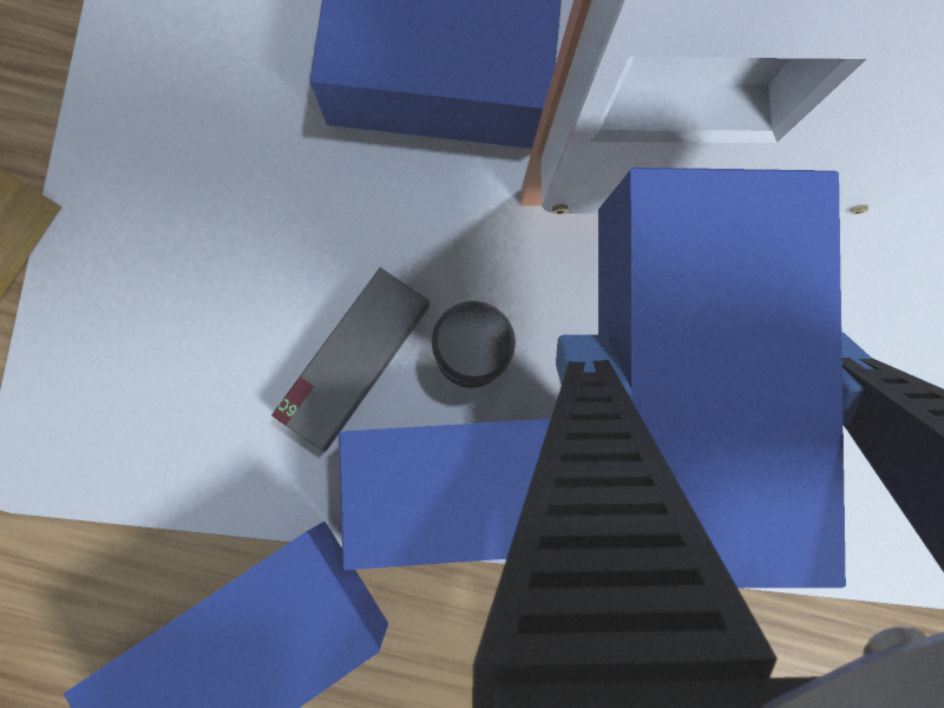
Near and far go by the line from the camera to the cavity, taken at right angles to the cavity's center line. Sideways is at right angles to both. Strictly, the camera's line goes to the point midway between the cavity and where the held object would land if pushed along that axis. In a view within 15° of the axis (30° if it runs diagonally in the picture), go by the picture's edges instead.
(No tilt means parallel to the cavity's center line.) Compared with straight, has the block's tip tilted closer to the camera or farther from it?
Closer to the camera.
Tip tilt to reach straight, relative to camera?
4.9° away from the camera.
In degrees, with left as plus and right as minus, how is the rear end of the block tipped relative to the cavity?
+3.3°
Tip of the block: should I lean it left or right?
Left.
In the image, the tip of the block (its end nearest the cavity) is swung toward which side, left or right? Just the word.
right
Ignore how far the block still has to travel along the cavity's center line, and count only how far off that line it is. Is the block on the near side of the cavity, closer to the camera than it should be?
No
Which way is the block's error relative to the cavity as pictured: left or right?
Left
